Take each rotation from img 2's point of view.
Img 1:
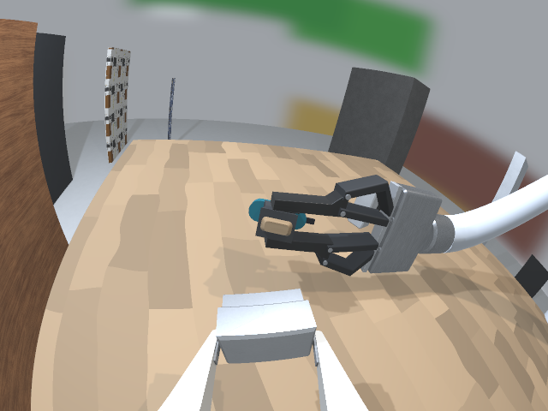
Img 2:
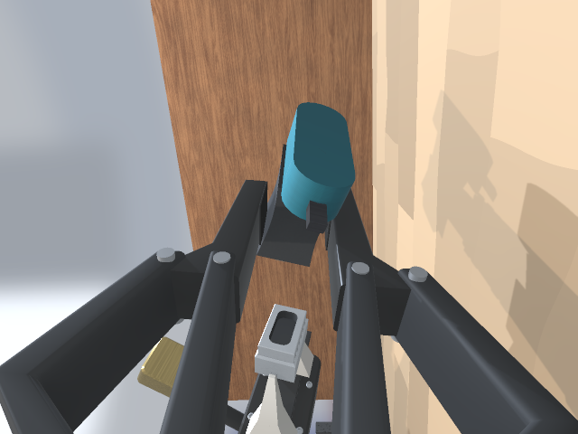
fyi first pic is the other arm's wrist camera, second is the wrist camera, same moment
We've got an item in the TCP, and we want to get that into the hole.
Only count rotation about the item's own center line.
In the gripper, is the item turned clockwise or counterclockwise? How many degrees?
counterclockwise, 1.0°
